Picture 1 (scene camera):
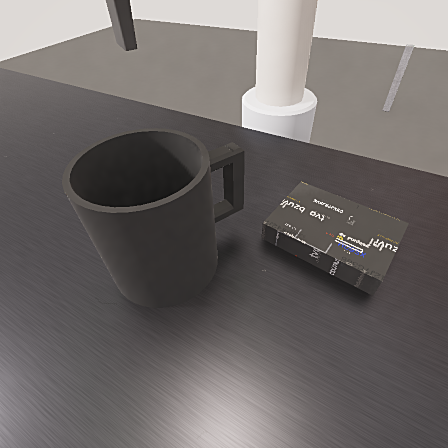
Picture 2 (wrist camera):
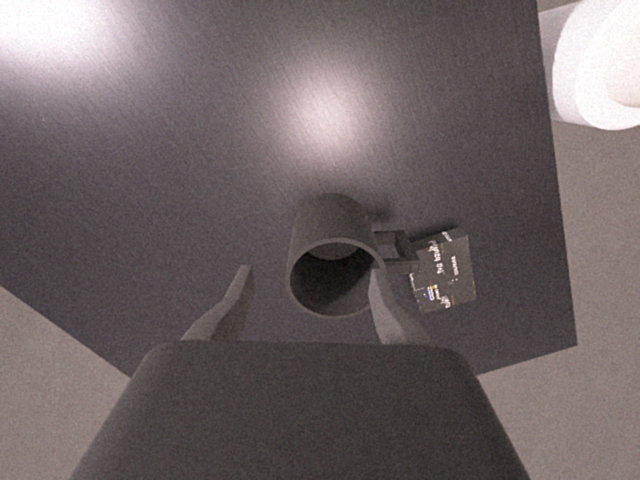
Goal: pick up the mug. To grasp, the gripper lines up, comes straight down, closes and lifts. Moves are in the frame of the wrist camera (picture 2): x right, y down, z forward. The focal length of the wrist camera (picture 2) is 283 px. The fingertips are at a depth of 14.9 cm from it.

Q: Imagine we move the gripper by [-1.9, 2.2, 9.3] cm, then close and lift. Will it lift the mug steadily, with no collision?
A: No.

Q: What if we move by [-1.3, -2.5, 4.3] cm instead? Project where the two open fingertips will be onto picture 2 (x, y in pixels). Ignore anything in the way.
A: [249, 233] and [339, 236]

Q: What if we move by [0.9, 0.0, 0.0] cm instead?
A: [271, 279] and [386, 283]

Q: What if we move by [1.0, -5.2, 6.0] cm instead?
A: [286, 197] and [369, 200]

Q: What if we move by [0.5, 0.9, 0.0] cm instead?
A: [263, 295] and [379, 299]
